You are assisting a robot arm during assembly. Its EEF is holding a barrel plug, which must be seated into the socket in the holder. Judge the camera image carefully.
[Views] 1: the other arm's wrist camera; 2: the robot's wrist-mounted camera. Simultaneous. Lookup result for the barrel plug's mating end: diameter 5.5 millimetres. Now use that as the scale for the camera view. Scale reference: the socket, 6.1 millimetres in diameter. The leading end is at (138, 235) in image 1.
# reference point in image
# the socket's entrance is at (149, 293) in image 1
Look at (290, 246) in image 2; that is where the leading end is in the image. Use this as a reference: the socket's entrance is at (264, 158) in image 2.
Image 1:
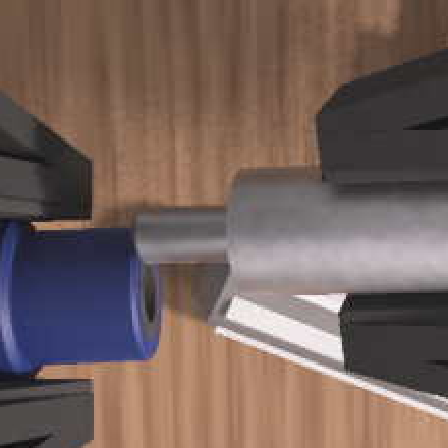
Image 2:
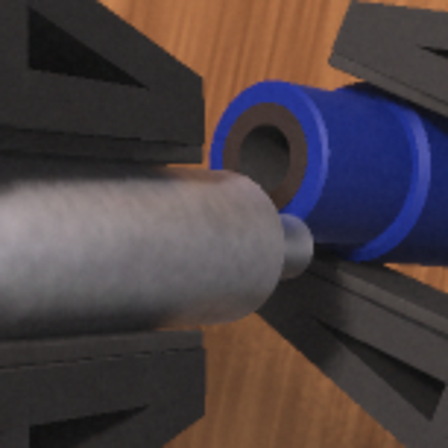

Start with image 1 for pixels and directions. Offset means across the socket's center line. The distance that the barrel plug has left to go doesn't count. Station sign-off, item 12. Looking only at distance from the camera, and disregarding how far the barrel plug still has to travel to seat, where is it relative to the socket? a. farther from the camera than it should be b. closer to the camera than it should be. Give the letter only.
b
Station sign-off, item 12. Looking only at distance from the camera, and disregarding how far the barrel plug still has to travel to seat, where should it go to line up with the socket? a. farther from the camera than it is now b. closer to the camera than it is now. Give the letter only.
a
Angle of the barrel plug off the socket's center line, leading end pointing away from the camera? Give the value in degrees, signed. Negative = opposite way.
11
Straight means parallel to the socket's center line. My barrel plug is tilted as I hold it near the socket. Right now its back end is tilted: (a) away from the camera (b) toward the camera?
b
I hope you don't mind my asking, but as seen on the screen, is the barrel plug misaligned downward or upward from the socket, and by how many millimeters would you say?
Upward, 5.8 mm
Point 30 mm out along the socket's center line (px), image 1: (441, 280)
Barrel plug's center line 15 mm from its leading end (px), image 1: (287, 231)
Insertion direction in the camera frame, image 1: [-1.00, 0.04, 0.00]
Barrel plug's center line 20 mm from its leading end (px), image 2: (150, 247)
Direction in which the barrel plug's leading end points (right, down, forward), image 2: [0.35, 0.00, 0.94]
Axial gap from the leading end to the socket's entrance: 0.5 mm
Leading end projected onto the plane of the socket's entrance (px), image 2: (294, 246)
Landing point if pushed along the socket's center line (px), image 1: (133, 235)
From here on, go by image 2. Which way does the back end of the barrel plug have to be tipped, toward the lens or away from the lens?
Away from the lens
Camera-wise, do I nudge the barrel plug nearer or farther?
farther
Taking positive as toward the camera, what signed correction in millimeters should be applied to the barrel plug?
-4.4 mm
